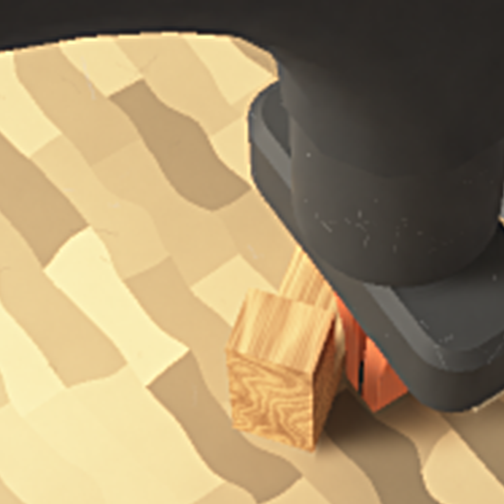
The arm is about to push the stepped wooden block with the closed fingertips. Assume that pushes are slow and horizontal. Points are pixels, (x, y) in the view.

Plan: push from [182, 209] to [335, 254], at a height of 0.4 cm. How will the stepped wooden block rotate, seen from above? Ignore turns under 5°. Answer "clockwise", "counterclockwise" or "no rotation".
clockwise
